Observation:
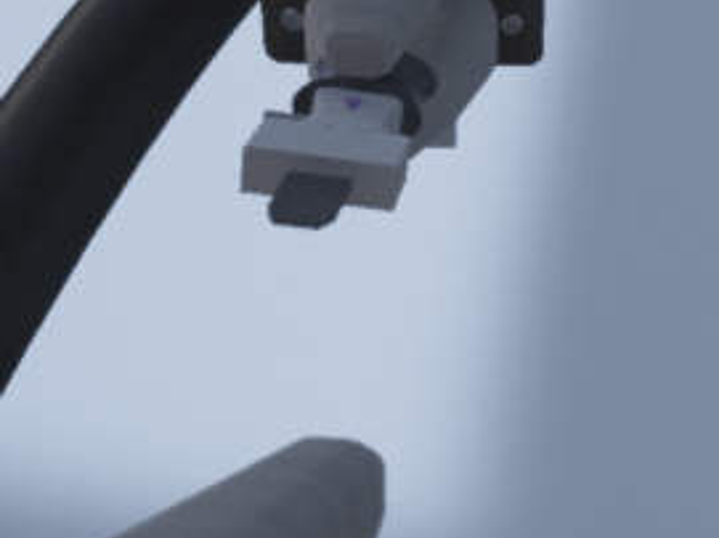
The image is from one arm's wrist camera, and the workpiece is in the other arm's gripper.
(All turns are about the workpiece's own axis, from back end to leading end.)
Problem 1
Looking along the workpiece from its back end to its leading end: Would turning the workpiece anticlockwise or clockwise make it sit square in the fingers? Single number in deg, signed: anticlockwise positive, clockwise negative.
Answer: -7
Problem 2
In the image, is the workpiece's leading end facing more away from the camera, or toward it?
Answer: toward
